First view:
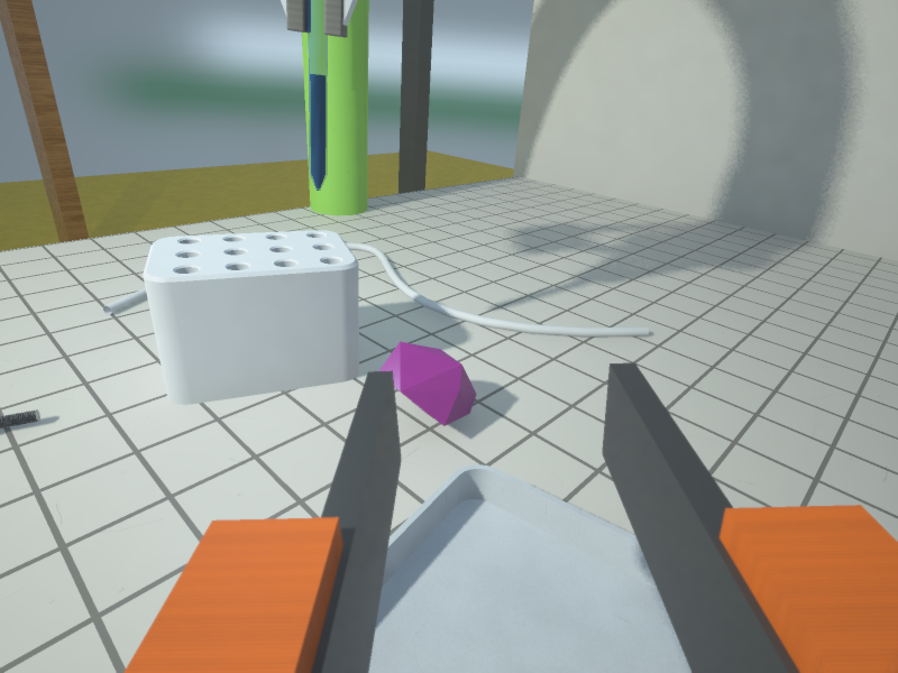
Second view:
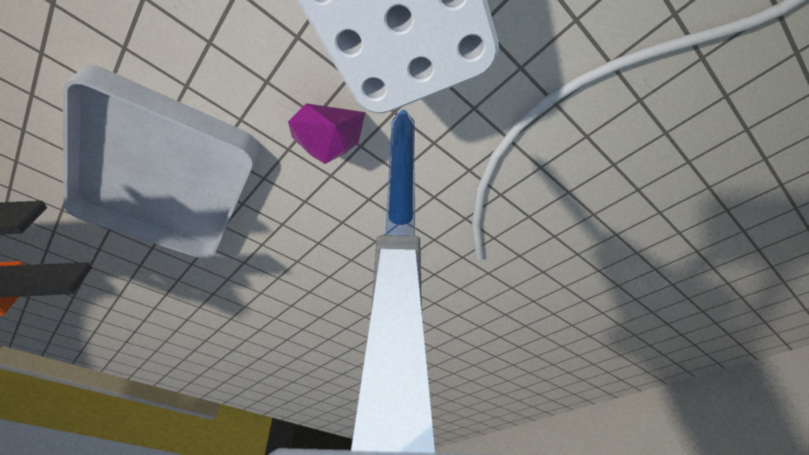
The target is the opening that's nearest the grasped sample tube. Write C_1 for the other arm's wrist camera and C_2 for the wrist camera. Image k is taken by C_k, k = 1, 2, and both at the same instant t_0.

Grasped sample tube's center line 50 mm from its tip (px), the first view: (318, 86)
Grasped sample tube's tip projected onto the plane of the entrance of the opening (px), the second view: (404, 70)
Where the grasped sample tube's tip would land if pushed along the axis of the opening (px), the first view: (320, 250)
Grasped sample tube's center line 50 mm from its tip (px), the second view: (400, 205)
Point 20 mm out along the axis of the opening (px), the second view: (421, 93)
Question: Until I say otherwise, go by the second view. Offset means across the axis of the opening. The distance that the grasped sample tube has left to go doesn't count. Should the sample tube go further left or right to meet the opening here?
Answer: right
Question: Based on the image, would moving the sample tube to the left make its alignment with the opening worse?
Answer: Yes
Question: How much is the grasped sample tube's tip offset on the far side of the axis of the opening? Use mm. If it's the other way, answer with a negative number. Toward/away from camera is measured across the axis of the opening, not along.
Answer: 0.2
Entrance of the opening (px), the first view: (323, 246)
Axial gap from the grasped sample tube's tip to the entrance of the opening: 33.3 mm
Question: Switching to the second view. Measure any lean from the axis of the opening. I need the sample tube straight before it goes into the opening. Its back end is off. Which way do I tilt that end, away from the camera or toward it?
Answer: Toward the camera.
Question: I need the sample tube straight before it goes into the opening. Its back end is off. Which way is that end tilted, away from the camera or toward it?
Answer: Away from the camera.
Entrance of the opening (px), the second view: (420, 69)
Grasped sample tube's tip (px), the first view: (318, 190)
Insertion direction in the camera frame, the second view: [0.02, -0.74, 0.67]
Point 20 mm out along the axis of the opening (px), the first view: (322, 211)
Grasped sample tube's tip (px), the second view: (403, 111)
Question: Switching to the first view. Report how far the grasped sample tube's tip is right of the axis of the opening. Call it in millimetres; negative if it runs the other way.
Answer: -1.6
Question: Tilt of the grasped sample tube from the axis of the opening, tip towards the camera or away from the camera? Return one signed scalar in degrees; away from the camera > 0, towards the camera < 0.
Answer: 1
